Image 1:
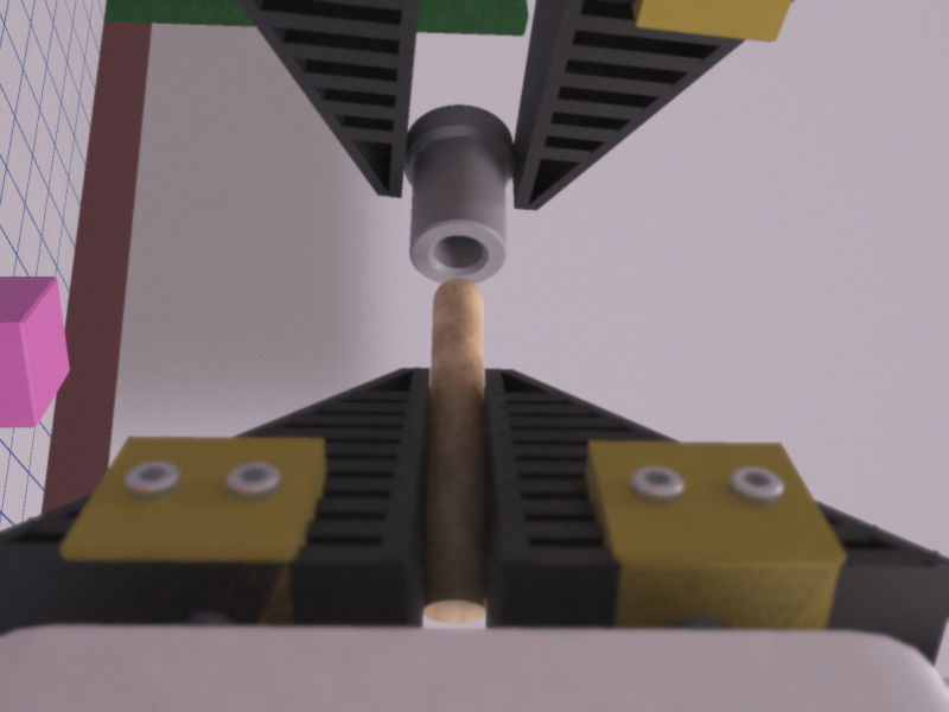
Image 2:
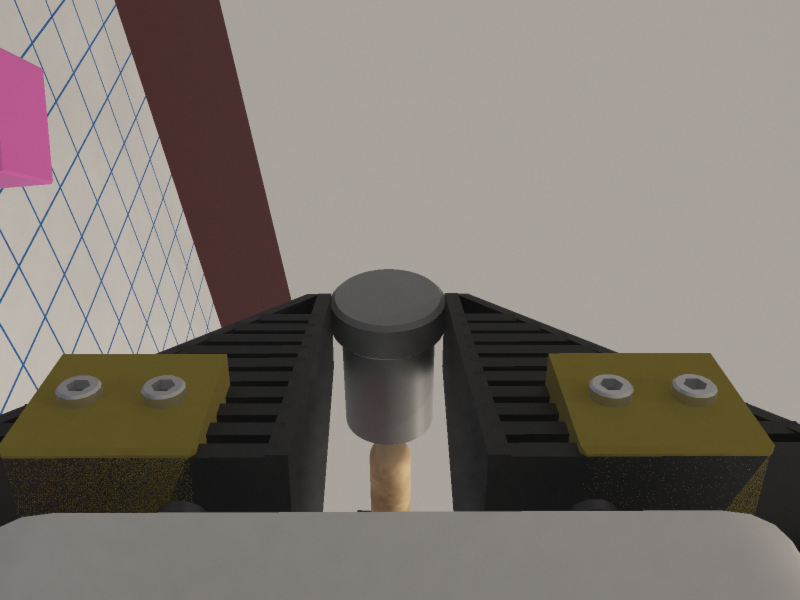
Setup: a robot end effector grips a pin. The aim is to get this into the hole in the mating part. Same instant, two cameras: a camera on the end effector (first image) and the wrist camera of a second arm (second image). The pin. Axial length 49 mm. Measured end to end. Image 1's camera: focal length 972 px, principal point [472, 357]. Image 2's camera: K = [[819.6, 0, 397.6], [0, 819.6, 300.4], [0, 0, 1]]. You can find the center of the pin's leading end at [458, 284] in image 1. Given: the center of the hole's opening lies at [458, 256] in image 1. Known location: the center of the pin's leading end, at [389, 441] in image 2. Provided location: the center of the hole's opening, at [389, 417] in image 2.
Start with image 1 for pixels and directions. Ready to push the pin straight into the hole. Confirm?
Yes. It's lined up and straight, so slide it straight in.
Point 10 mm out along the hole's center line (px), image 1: [457, 309]
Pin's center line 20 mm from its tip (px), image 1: [456, 400]
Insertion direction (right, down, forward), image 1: [0.00, -0.81, 0.58]
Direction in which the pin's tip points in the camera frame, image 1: [0.00, -0.81, 0.58]
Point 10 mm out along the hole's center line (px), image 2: [390, 461]
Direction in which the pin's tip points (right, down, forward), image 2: [0.00, -0.84, -0.54]
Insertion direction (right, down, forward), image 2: [-0.01, -0.84, -0.54]
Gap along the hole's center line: 5.4 mm
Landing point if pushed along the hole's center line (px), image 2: [389, 417]
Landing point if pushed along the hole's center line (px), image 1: [458, 256]
